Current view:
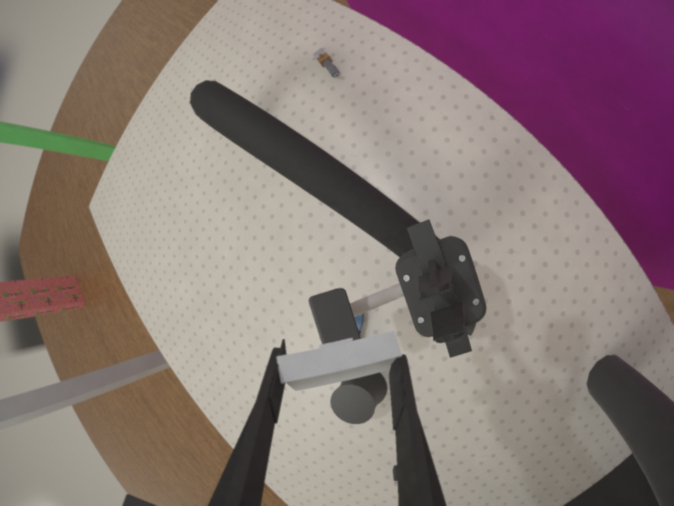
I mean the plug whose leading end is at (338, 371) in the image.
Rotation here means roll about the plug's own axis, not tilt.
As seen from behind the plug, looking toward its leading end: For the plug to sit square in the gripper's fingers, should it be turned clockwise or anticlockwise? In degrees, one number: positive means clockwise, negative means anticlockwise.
16
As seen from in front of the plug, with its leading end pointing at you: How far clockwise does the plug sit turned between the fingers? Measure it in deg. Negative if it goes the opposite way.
16
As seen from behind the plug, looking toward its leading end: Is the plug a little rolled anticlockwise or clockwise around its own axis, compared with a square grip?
anticlockwise
